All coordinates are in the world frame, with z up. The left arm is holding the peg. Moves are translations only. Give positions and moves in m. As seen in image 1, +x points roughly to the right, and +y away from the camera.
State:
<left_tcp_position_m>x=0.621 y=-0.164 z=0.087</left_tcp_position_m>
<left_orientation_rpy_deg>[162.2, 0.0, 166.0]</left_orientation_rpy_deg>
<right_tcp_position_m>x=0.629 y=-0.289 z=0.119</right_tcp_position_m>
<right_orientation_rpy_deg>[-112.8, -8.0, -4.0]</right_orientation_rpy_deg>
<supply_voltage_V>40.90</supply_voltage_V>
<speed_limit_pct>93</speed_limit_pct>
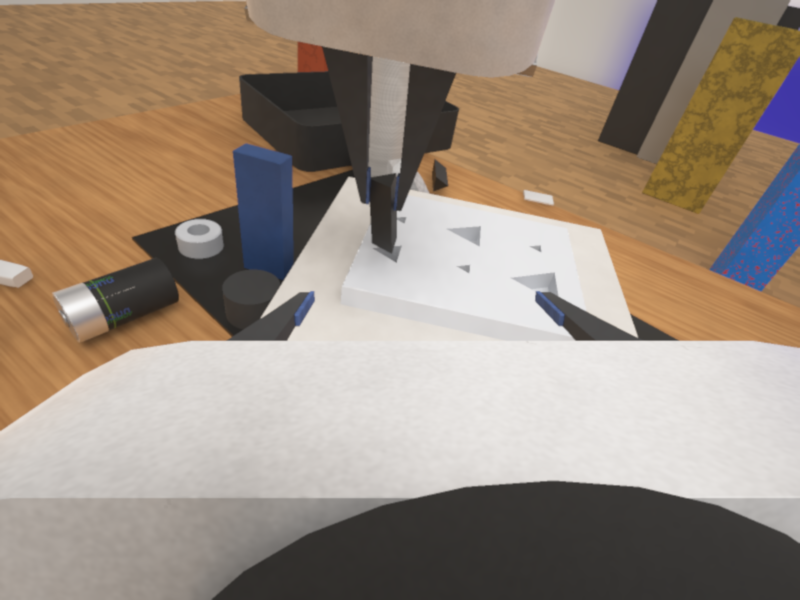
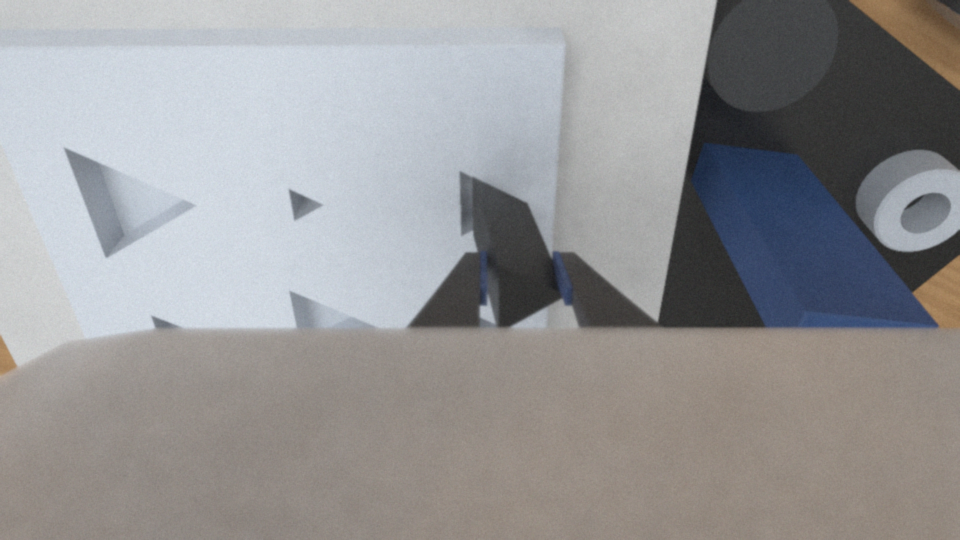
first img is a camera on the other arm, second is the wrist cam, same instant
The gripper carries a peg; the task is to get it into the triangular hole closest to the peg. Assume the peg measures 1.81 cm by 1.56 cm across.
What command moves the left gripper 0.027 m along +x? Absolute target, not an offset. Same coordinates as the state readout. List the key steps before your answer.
Now at x=0.621 y=-0.164 z=0.087
Move by x=0.027 y=0.000 z=0.000
x: 0.621 + 0.027 = 0.648
y: -0.164 + 0.000 = -0.164
z: 0.087 + 0.000 = 0.087
=> x=0.648 y=-0.164 z=0.087
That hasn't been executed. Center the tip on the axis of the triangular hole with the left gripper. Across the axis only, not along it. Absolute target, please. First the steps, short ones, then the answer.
Now at x=0.621 y=-0.164 z=0.087
Move by x=0.004 y=0.004 z=0.000
x: 0.621 + 0.004 = 0.625
y: -0.164 + 0.004 = -0.160
z: 0.087 + 0.000 = 0.087
=> x=0.625 y=-0.160 z=0.087
